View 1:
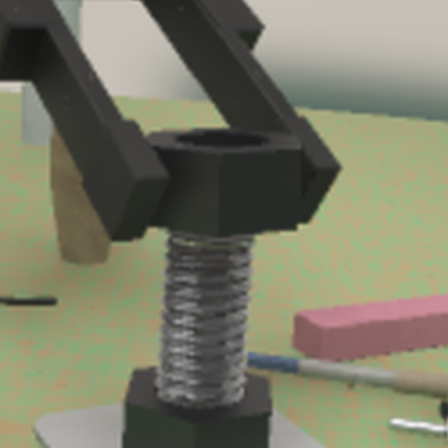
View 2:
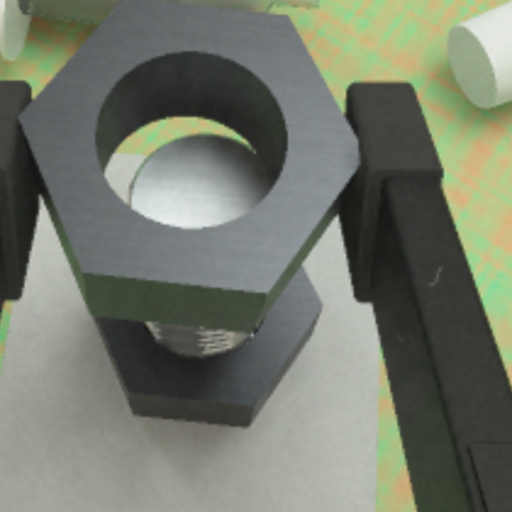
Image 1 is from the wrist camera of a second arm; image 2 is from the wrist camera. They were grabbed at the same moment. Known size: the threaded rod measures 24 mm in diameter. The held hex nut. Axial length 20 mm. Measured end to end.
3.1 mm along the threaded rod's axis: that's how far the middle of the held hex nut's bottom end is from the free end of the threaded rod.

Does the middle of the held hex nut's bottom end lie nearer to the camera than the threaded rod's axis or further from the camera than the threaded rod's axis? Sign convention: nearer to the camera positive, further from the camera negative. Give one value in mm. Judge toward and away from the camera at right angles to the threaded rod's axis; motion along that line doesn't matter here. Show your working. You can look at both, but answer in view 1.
View 1: bottom at [220, 217], threaded rod at [210, 230]
View 2: bottom at [186, 193], threaded rod at [205, 202]
Let g be the gap along the axis, d the offset away from view 1's camera, and s the offset to the right in view 1
s ≈ 2.4 mm
In view 1 it looks 3.4 mm out along the axis: 0.97 g + 0.24 d = 3.4
In view 2 it looks 1.1 mm out along the axis: 0.38 g - 0.78 d + 0.49 s = 1.1
Solving: g = 3.1 mm, d = 1.6 mm
=> -1.6

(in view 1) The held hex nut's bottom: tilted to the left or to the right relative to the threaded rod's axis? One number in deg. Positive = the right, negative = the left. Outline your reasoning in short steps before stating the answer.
Bottom at [220, 217]
20 mm back along its center line: [222, 140]
If it were straight, that would be at [225, 141]
The difference has a component of 3.6 px to the left
At about 4.01 px/mm, that's 3.6 / 4.01 = 0.9 mm
Its top leans asin(0.9 / 20) = 3° that way, so its bottom points to the right
=> 3
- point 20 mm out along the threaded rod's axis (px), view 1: [215, 153]
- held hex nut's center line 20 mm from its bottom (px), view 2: [191, 137]
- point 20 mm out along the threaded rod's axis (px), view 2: [208, 144]
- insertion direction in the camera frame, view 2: [0.00, 0.46, 0.89]
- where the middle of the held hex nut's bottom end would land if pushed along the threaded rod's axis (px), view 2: [186, 201]
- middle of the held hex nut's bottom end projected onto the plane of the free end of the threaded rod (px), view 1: [219, 229]

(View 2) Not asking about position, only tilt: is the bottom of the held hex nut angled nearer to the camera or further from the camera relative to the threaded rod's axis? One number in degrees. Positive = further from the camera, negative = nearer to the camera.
2

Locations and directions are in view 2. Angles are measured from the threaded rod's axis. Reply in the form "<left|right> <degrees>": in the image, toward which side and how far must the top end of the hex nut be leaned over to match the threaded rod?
left 2

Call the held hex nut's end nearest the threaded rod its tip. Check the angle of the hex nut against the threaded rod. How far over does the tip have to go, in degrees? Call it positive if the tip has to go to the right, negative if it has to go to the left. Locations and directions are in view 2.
+2°
